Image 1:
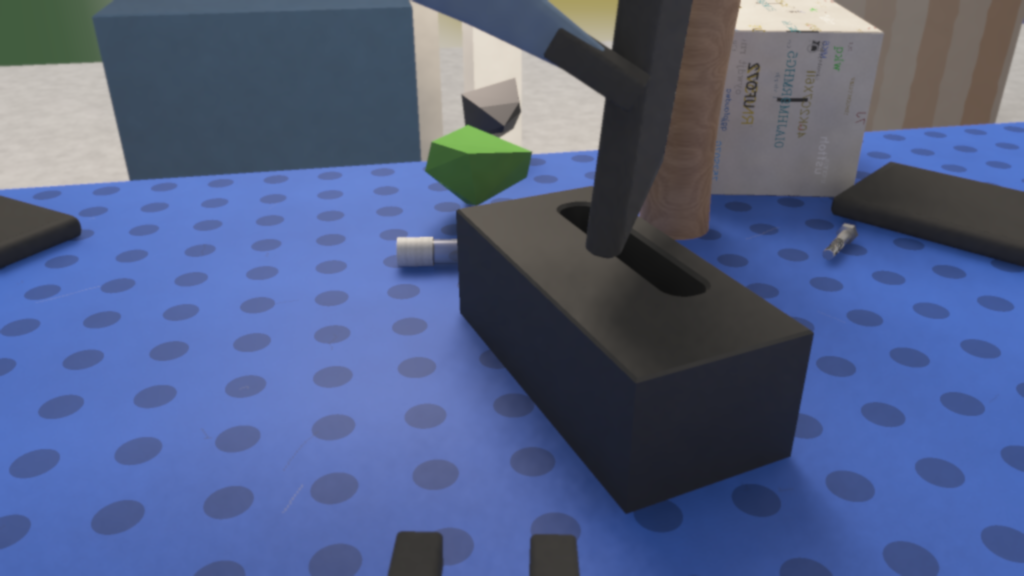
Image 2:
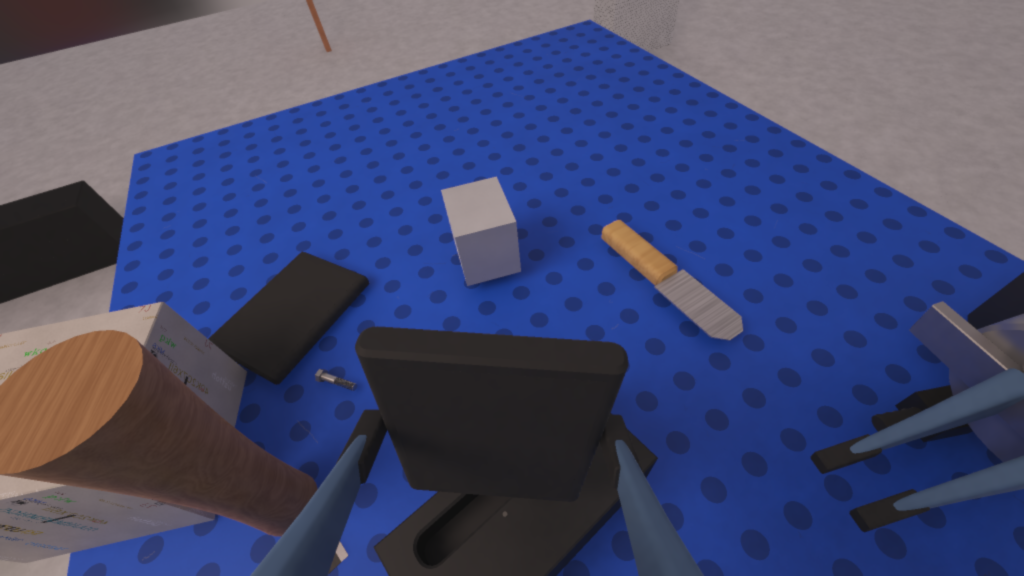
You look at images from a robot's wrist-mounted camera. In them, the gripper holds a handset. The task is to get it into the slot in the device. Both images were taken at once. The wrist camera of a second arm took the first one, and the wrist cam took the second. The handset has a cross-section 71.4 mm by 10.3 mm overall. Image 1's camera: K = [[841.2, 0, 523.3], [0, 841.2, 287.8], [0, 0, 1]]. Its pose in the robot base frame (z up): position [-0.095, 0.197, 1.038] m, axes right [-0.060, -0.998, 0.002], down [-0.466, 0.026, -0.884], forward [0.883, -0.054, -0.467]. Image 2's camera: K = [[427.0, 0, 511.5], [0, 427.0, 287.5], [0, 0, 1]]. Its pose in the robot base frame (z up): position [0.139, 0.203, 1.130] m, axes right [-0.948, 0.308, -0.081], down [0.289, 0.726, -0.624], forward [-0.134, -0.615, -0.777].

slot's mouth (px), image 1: [626, 243]
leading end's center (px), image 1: [627, 202]
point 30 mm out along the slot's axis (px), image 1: [632, 154]
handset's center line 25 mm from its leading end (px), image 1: [639, 127]
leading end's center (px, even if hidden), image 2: [493, 484]
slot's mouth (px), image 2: [489, 493]
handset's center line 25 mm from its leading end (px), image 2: [493, 459]
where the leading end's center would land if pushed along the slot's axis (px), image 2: [497, 493]
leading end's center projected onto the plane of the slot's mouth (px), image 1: [624, 248]
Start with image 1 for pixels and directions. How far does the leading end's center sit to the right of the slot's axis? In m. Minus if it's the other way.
-0.001
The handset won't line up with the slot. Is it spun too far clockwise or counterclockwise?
It's spun 43.6° too far clockwise.
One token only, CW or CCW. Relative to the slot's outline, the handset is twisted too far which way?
CW
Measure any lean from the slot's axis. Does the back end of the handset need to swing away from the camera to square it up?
Yes
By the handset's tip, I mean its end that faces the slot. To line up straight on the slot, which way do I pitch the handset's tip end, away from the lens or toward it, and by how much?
Toward the lens, 6.5°
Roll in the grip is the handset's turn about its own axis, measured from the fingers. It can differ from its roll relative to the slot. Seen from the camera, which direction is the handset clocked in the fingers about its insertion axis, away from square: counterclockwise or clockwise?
clockwise
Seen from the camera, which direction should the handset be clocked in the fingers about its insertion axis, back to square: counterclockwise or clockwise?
counterclockwise
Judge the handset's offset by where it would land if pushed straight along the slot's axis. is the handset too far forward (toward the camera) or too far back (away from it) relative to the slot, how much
too far forward, 4 mm
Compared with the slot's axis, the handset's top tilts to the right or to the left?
right
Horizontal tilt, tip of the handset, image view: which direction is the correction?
Right
